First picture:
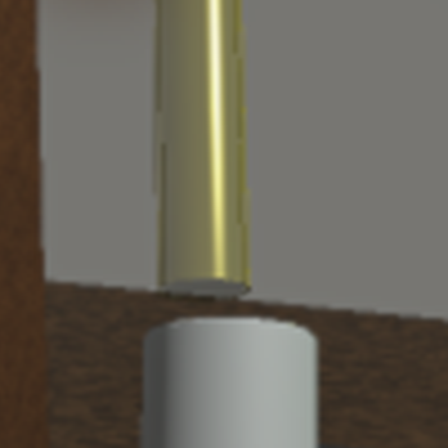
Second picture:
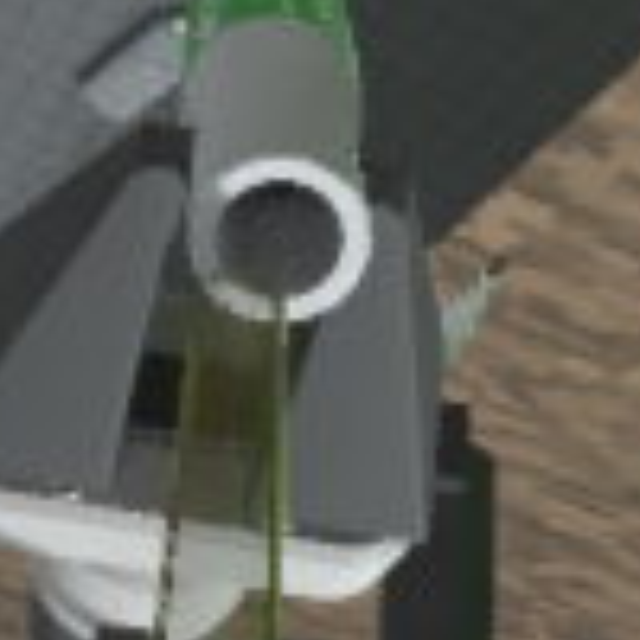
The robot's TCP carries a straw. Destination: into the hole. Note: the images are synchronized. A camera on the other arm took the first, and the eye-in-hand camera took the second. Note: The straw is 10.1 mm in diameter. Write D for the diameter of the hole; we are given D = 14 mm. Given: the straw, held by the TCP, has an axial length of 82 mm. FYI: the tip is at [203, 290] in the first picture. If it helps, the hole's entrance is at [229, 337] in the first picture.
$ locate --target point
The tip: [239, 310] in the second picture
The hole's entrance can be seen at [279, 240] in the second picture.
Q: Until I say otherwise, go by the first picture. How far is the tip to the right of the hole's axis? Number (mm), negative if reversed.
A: -3
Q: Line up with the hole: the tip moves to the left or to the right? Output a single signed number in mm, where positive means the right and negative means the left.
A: 3
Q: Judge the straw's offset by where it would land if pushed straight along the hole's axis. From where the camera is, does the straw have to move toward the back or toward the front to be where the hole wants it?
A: back
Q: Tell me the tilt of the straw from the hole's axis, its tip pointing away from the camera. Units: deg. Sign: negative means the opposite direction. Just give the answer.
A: 0
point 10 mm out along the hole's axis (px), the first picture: [230, 252]
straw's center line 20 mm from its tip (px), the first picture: [200, 116]
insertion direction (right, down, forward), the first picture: [-0.01, 0.98, -0.22]
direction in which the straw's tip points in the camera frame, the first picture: [0.02, 0.98, -0.21]
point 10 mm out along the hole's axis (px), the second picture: [281, 279]
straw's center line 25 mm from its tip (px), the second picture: [231, 424]
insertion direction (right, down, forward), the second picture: [0.03, -0.48, 0.87]
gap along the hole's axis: 4 mm
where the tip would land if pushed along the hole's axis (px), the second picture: [239, 296]
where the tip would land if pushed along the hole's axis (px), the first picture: [203, 321]
